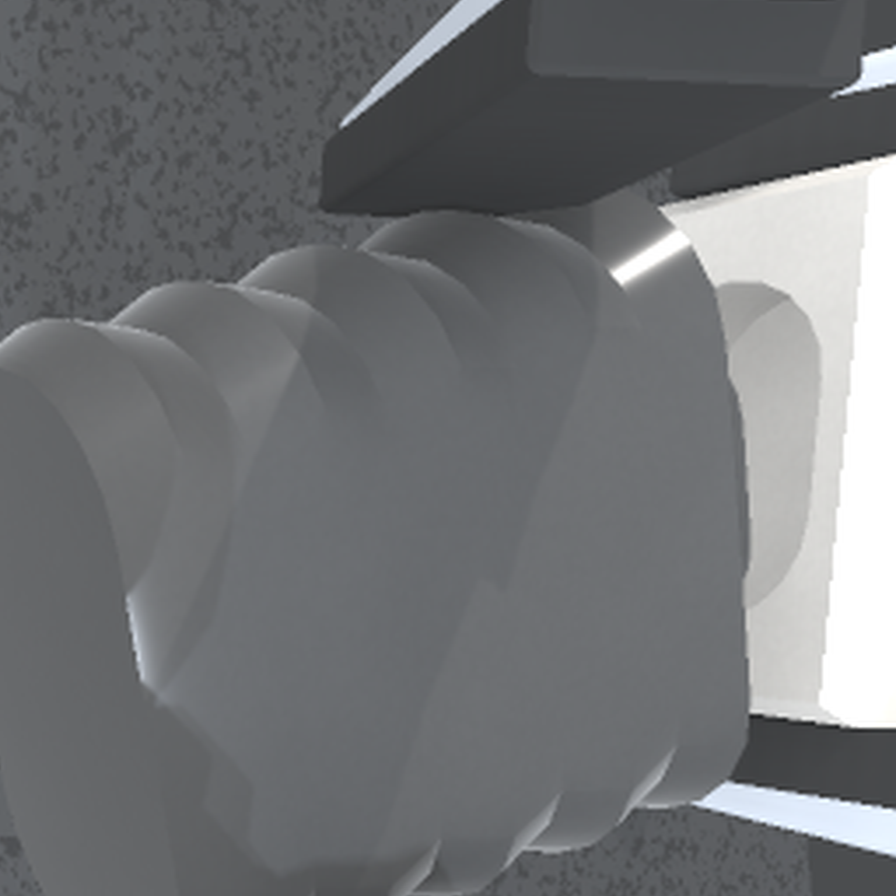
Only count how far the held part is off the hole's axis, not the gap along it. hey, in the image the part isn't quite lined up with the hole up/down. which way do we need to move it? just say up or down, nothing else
up

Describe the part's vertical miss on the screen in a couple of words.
Too far down

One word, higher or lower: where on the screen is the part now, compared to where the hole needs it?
lower

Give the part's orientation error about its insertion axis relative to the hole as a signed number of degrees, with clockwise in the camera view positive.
7.2°

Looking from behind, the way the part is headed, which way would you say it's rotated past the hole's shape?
Clockwise.

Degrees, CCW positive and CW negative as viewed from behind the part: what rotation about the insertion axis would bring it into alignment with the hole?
7.2°

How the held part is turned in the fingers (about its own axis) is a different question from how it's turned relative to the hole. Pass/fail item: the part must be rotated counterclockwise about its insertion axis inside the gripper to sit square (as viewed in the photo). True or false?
True

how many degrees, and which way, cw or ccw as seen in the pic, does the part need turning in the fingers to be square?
7.3° ccw

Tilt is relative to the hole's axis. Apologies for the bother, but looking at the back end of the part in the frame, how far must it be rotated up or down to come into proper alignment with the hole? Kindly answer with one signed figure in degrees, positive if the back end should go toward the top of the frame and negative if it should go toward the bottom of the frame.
+19.6°

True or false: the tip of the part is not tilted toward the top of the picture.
False

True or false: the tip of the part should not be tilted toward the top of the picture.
True
